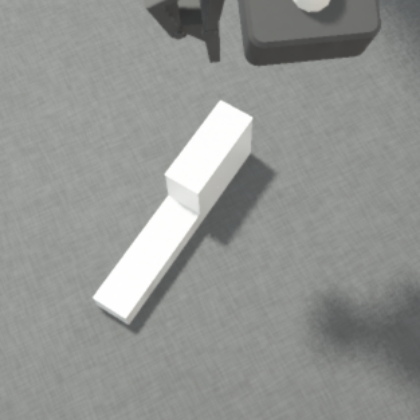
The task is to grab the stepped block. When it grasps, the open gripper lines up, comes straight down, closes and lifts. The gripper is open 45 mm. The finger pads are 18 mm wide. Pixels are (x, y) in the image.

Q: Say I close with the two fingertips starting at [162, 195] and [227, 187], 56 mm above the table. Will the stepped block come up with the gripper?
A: No.
